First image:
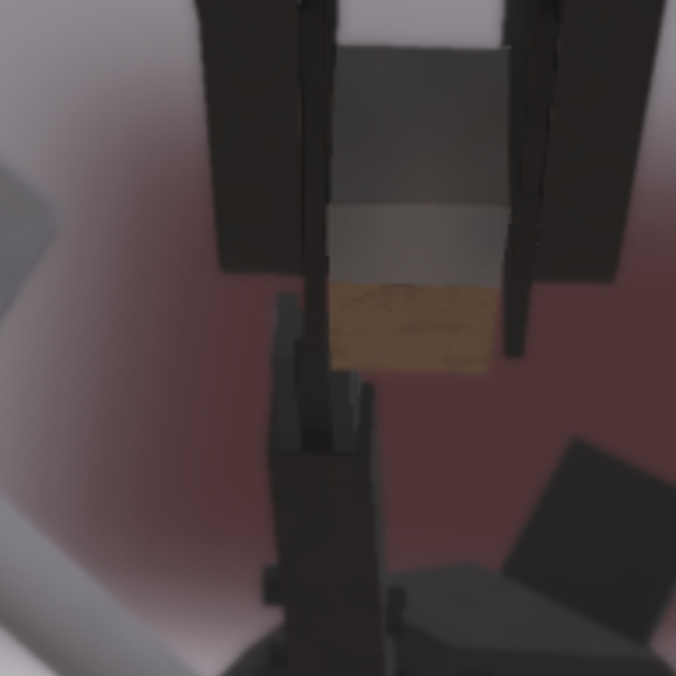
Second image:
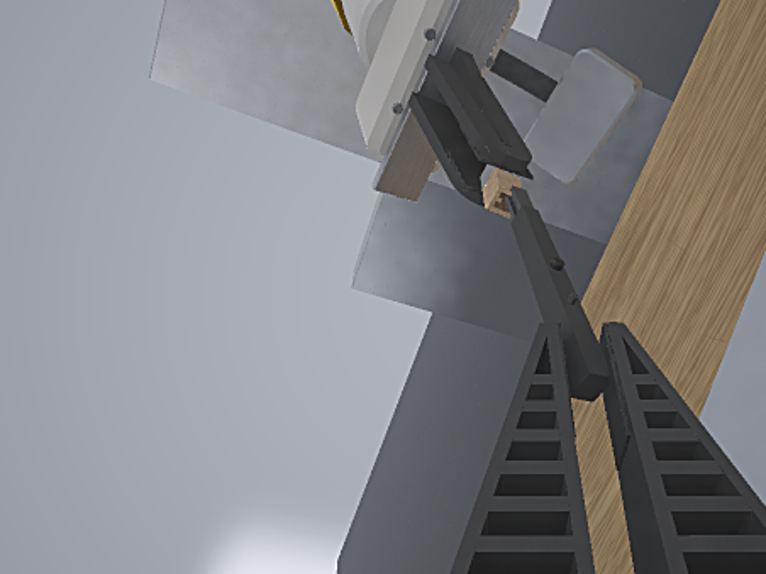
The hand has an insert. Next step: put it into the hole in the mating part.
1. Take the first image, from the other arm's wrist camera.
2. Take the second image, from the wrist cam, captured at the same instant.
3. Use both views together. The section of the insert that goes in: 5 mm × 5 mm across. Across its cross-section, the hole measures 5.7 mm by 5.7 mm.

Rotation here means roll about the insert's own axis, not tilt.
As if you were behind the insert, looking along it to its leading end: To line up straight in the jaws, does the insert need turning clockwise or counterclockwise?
counterclockwise
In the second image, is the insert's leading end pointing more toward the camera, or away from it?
away
